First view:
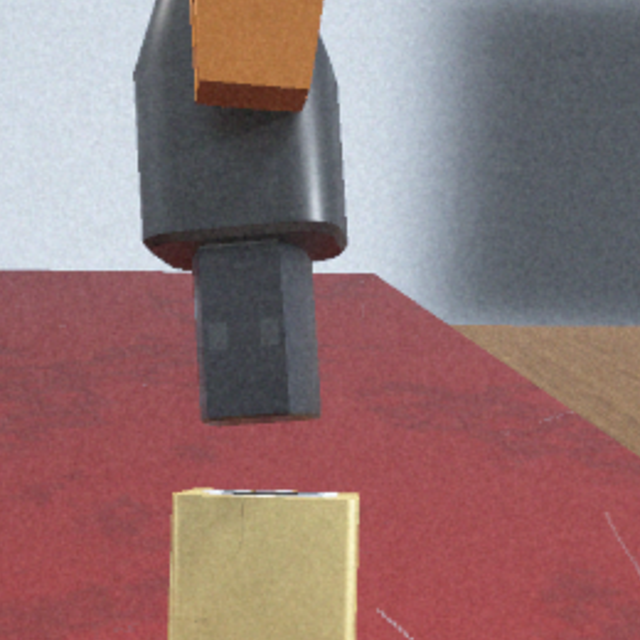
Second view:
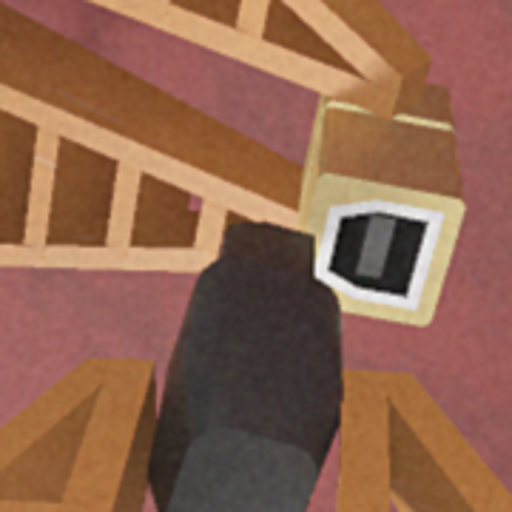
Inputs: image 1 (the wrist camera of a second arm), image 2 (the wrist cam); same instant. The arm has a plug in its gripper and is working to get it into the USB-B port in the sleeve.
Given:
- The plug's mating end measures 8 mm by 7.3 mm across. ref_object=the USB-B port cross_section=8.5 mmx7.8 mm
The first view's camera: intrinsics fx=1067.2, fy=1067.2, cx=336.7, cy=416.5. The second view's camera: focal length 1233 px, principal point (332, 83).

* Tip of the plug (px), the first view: (259, 421)
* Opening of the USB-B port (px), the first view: (271, 493)
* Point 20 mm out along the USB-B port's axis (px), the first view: (278, 244)
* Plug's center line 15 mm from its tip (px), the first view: (246, 211)
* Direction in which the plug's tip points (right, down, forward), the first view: [0.06, 1.00, -0.06]
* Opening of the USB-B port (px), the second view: (375, 251)
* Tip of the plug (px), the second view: (260, 261)
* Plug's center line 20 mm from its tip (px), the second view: (248, 401)
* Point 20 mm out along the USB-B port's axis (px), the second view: (376, 399)
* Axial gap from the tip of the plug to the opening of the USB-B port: 5.5 mm
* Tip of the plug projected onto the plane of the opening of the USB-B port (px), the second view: (265, 227)
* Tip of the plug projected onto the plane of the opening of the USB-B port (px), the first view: (256, 499)
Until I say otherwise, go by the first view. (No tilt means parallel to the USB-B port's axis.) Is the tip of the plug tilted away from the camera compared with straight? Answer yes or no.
no
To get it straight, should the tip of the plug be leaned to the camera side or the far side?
Lean it 2° to the far side.
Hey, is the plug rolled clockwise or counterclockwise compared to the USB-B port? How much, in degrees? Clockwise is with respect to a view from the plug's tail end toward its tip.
Clockwise, 6°
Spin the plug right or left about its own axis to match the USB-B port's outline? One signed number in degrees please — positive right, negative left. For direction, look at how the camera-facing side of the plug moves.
6
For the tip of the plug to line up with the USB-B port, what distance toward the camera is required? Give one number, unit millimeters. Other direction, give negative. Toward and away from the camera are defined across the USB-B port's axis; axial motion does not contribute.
-10.1
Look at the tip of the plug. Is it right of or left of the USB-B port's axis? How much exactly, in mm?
Left, 1.1 mm
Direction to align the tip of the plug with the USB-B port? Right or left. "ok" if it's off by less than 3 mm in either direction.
ok
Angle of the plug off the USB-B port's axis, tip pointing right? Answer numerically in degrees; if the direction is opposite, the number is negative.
5
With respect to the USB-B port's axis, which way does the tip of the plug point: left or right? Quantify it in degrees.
Right, 5°
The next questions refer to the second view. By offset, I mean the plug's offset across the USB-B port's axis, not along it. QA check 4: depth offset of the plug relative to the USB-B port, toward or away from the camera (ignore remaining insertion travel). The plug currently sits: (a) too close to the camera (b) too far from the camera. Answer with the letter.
a
